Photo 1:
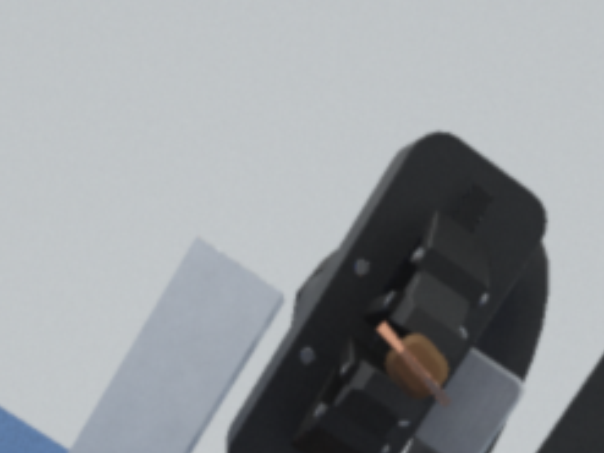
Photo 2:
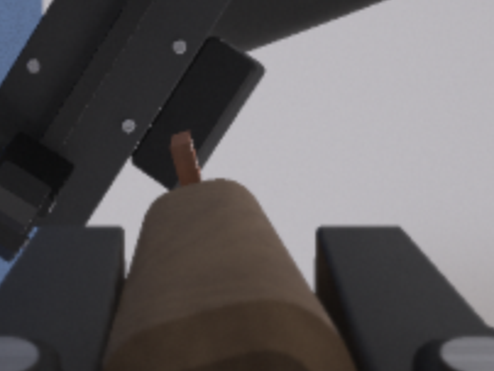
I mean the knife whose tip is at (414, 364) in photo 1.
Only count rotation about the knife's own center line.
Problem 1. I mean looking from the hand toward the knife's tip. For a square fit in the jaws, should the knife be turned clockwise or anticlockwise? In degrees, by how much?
15° clockwise

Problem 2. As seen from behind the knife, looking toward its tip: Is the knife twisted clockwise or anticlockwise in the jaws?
Anticlockwise

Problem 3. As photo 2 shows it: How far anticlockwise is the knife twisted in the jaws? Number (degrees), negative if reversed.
15
